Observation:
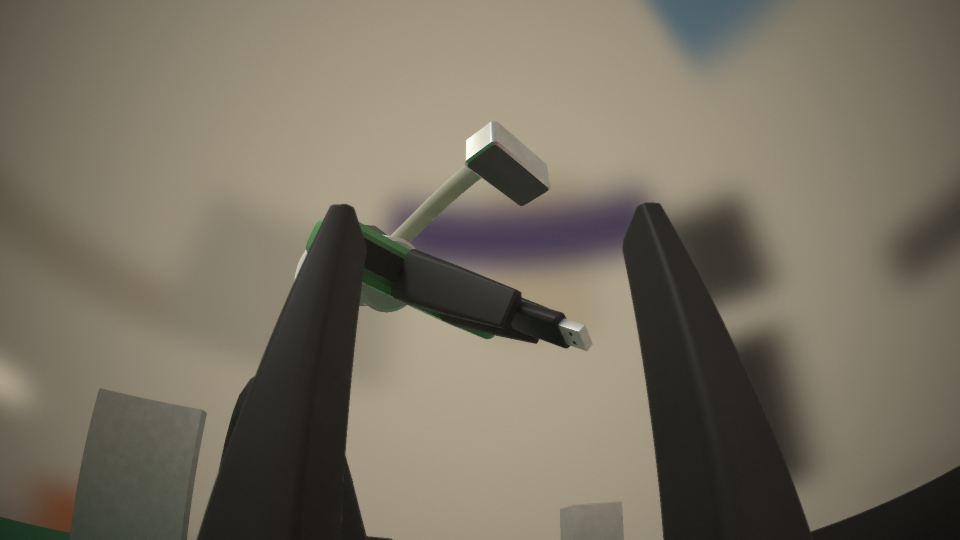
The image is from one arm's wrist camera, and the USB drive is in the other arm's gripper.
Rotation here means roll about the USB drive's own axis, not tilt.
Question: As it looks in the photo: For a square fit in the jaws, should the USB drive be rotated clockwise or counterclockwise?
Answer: Counterclockwise

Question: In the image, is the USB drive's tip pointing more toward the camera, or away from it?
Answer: Toward

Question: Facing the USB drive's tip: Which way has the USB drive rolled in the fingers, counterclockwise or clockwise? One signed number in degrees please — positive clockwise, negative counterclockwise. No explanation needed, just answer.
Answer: 28

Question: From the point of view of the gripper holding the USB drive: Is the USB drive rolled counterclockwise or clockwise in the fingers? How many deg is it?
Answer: Counterclockwise, 28°

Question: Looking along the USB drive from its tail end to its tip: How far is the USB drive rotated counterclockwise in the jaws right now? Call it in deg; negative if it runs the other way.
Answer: 28
